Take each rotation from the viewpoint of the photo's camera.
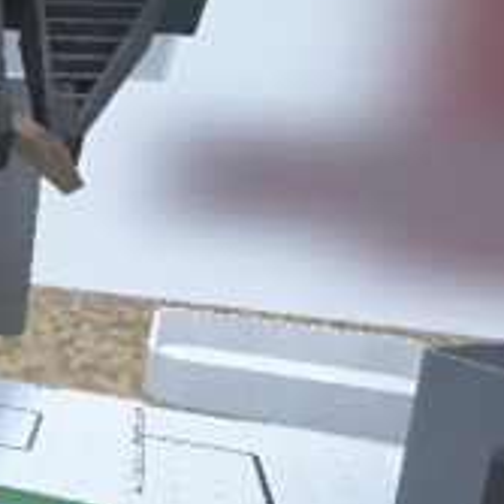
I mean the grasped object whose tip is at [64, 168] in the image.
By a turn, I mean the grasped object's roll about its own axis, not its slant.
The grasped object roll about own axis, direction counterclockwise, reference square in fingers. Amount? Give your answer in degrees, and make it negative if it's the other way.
31
